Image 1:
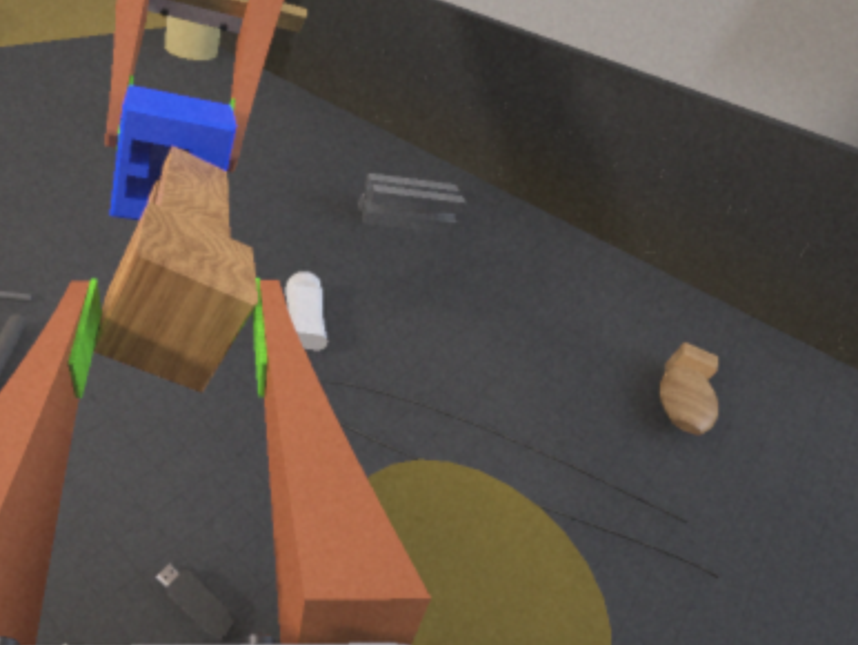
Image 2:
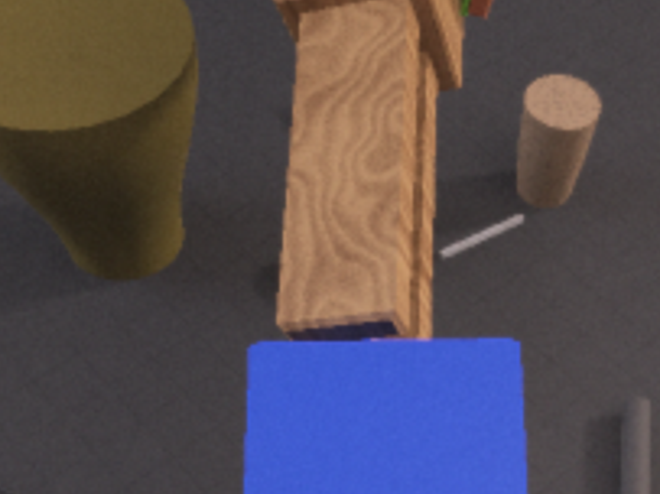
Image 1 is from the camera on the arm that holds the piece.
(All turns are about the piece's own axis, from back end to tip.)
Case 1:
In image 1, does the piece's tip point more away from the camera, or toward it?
away
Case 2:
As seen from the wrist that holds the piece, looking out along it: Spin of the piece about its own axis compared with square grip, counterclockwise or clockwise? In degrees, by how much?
clockwise, 26.5 deg
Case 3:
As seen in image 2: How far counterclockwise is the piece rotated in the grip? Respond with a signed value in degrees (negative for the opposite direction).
26.5
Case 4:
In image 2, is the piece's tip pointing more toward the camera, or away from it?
toward
